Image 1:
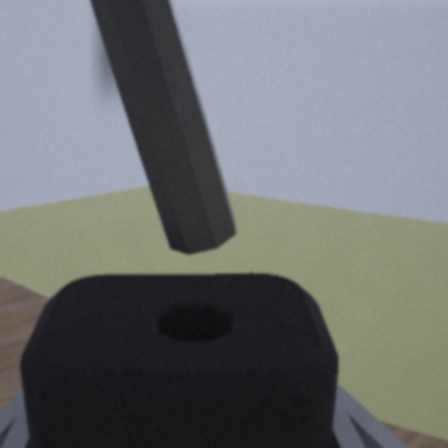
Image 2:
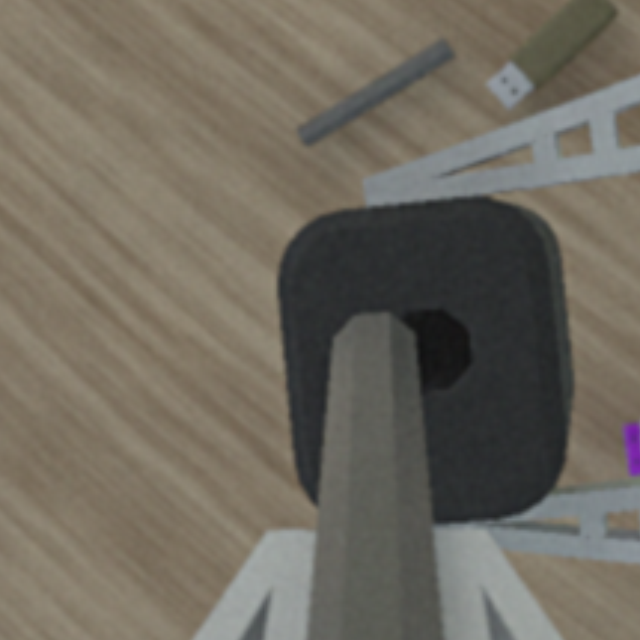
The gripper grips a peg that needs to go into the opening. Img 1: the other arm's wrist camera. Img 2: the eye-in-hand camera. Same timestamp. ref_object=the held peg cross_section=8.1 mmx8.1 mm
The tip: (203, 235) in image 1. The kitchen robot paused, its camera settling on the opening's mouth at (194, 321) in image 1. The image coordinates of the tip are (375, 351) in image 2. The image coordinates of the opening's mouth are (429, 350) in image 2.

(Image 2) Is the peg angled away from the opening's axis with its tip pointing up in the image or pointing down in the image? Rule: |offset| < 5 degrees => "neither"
Up
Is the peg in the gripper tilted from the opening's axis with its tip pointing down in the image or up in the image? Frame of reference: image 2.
Up
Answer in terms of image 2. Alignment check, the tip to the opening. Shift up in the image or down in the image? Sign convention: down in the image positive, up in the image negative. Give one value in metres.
0.0008
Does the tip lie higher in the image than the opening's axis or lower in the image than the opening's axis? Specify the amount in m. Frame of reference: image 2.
Higher, 0.0008 m
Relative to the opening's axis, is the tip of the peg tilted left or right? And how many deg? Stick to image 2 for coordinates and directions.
Left, 9 degrees
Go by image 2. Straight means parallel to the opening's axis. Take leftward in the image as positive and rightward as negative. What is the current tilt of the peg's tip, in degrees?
9°
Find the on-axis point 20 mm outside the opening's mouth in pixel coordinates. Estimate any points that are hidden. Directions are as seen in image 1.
(192, 158)
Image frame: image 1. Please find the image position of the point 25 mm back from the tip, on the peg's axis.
(142, 36)
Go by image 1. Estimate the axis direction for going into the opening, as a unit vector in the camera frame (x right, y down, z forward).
[0.02, 0.99, 0.12]
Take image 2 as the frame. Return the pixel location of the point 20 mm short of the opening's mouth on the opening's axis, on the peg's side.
(402, 370)
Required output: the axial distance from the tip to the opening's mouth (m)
0.0095 m
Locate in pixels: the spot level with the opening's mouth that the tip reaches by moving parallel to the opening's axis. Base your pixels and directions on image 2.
(389, 343)
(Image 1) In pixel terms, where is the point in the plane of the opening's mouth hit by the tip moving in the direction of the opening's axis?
(203, 305)
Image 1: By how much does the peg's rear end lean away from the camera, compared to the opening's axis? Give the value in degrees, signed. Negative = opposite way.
-8
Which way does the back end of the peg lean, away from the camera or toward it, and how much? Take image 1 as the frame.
Toward the camera, 8 degrees.
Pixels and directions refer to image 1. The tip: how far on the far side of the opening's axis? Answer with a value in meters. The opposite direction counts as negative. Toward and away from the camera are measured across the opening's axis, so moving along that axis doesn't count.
0.0042
